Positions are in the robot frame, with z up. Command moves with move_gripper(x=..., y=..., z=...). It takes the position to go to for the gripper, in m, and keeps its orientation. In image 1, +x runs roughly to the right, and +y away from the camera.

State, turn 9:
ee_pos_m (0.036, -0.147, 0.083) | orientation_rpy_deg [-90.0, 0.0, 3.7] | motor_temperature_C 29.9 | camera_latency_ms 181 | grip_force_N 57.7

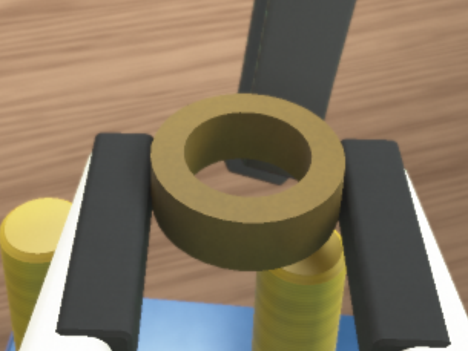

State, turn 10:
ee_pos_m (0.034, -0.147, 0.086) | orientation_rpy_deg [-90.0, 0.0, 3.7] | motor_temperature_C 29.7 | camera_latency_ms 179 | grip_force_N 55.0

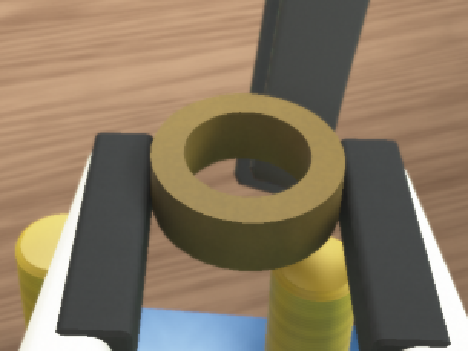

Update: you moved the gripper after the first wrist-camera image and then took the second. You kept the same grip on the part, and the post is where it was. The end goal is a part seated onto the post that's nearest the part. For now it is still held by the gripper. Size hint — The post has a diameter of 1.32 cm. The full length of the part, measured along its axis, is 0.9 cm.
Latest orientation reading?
[-90.0, 0.0, 3.7]
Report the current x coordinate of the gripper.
0.034
